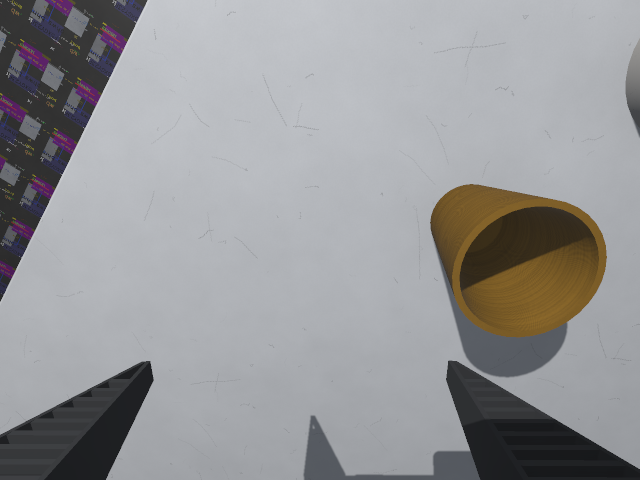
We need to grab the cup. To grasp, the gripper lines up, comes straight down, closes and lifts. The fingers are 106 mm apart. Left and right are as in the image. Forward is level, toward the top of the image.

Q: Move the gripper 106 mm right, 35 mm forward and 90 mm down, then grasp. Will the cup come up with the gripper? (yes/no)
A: yes

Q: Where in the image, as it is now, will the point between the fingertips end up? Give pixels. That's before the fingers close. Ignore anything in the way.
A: (503, 210)

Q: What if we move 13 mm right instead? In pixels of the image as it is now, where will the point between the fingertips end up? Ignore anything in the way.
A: (333, 370)

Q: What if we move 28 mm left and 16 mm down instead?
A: (230, 343)

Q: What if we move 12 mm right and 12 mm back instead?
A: (332, 397)

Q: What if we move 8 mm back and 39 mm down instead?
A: (304, 329)

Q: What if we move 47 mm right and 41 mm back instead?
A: (419, 459)

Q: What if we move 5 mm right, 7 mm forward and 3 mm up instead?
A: (313, 359)

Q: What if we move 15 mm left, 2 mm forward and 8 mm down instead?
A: (259, 351)

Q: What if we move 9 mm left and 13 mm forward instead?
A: (272, 340)
